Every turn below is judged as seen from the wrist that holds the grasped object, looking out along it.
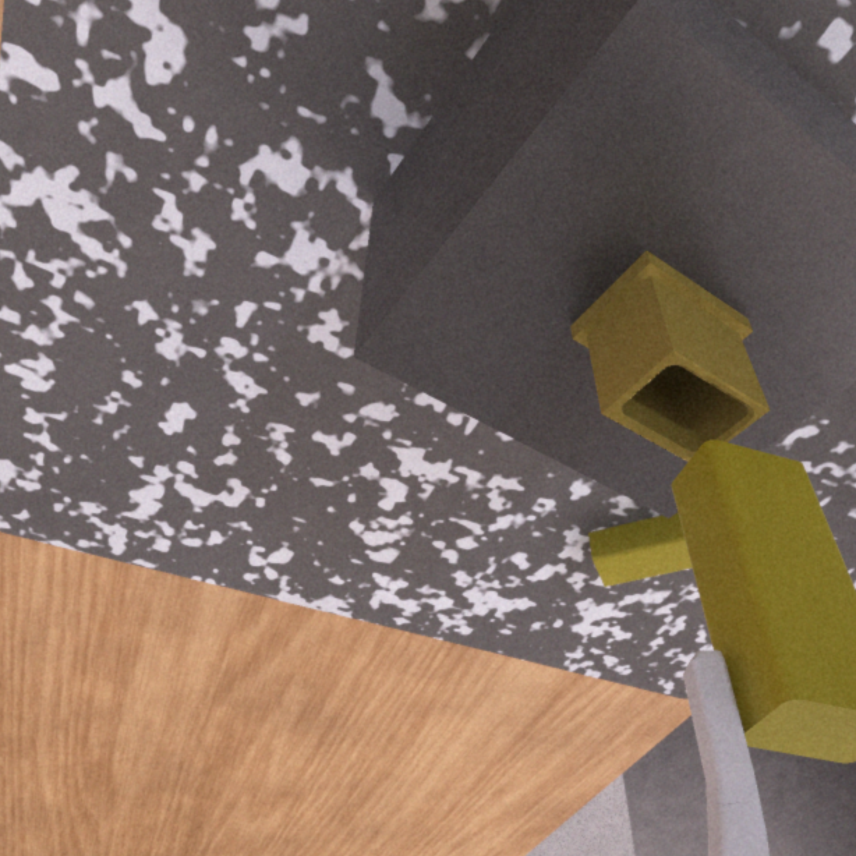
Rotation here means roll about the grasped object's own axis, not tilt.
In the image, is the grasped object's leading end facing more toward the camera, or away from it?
Away

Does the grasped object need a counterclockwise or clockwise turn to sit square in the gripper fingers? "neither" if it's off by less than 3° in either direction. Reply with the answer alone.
Counterclockwise
